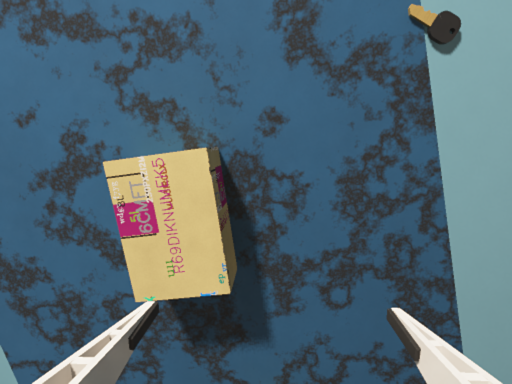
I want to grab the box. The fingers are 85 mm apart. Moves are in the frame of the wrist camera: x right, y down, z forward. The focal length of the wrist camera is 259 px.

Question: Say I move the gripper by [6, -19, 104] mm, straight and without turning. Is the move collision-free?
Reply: No.

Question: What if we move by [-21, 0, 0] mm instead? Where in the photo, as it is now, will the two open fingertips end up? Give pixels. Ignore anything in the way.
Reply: [103, 306] and [328, 313]

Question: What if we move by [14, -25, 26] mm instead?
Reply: [207, 232] and [387, 234]

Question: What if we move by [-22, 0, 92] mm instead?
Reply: [175, 251] and [291, 253]

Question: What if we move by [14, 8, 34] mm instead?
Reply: [210, 294] and [379, 298]
